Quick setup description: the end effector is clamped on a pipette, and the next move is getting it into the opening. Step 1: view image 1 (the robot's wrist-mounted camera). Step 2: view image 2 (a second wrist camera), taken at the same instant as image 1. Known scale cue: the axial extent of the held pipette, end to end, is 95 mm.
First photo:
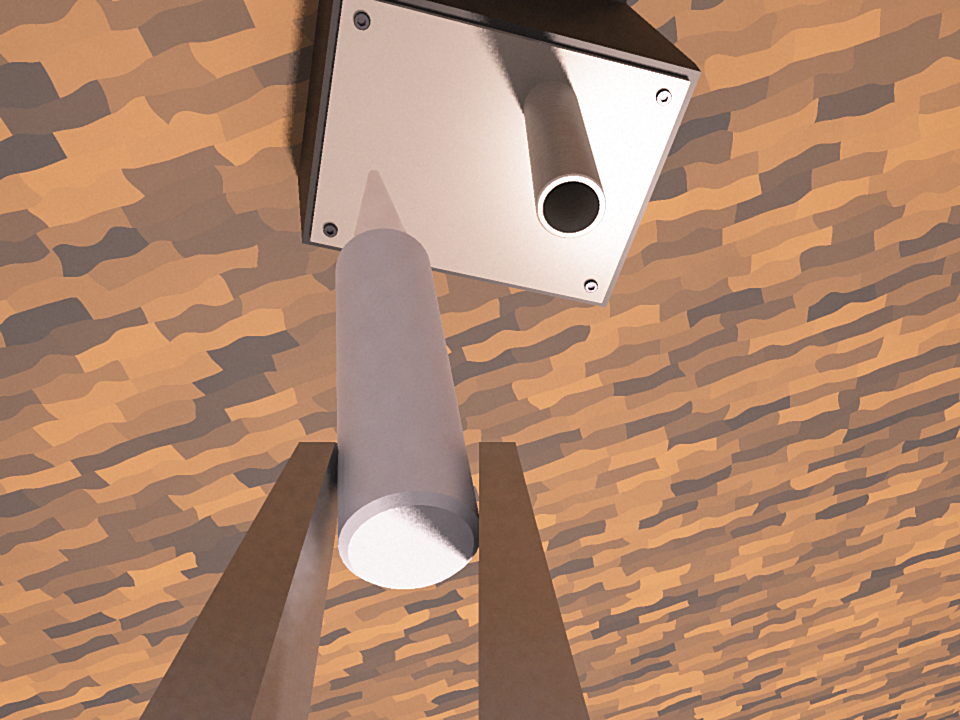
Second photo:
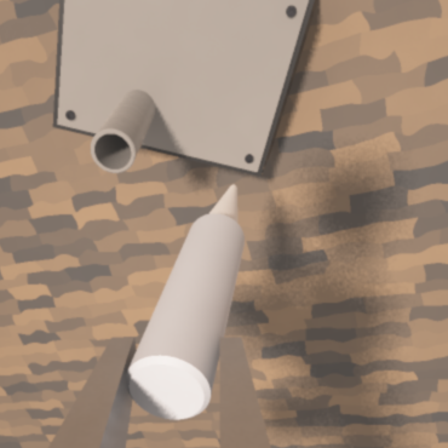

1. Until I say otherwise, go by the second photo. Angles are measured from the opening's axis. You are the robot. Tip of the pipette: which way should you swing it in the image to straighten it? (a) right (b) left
b

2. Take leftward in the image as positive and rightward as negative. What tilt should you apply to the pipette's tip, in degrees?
8.1°

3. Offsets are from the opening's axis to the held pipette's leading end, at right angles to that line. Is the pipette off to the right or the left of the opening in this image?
The right

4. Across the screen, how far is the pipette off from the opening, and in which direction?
41.6 mm to the right
